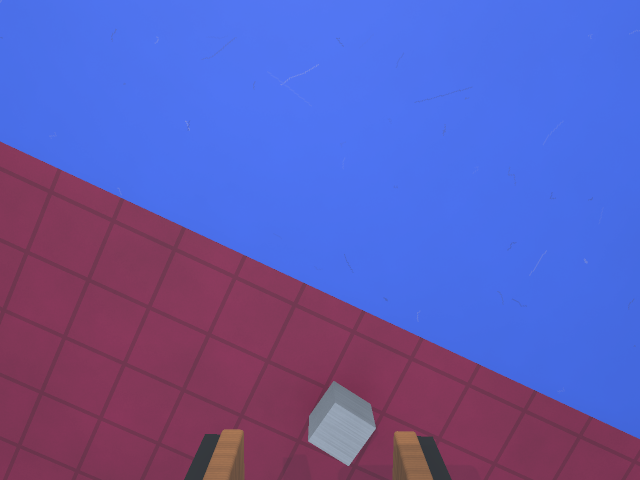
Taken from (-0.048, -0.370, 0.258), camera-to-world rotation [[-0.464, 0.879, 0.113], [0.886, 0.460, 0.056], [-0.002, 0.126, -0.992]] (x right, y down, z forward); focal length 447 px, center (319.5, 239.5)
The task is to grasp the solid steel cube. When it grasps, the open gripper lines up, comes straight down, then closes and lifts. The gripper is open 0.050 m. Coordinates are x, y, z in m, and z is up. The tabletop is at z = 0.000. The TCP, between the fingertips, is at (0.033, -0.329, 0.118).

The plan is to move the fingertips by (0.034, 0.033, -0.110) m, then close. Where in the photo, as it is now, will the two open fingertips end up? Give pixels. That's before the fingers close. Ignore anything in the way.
(299, 415) and (383, 416)

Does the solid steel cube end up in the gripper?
Yes.

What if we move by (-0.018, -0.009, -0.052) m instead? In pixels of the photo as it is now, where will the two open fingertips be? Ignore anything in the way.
(263, 345) and (375, 346)

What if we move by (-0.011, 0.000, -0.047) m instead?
(273, 371) and (388, 372)

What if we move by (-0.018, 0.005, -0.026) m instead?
(288, 383) and (416, 384)

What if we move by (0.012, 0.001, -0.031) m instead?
(245, 436) and (368, 437)
